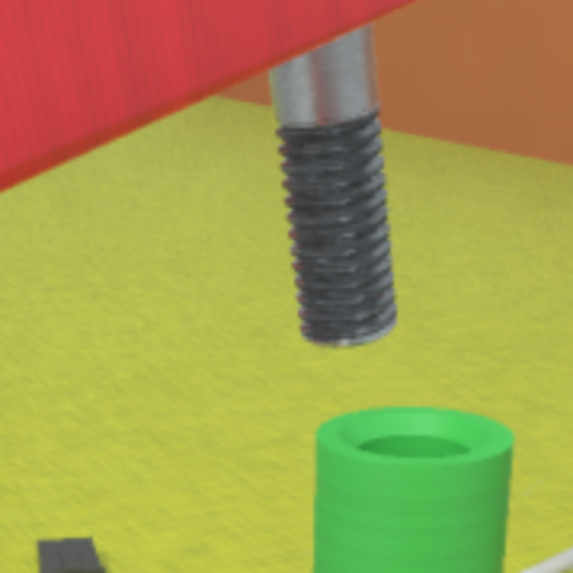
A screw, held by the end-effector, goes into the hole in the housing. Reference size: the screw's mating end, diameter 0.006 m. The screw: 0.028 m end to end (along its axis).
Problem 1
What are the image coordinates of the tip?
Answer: (349, 329)
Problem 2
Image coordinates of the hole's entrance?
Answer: (414, 434)
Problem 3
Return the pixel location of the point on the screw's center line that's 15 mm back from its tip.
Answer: (322, 68)
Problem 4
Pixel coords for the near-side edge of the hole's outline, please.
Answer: (414, 452)
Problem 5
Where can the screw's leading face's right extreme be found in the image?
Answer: (398, 324)
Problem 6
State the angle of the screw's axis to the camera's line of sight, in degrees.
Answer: 69 deg
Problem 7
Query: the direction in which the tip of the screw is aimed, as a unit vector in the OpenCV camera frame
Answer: [0.16, 0.82, 0.54]
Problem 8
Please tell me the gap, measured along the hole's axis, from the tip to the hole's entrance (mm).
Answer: 4.0 mm
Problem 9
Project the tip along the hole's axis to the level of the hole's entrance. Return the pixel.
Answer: (347, 395)
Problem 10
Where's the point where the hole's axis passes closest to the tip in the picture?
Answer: (418, 363)
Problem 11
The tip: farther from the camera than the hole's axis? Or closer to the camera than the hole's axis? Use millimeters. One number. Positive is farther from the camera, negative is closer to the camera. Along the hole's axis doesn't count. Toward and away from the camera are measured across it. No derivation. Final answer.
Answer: +7.6
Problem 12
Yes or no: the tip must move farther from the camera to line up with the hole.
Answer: no
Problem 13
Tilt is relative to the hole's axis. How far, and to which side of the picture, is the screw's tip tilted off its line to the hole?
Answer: 7° to the right
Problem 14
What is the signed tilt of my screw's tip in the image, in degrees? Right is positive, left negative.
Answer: 7°
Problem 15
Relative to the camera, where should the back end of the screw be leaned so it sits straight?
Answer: Away from the camera
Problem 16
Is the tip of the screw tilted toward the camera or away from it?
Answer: away
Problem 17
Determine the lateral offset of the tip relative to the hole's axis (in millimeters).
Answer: 8.5 mm
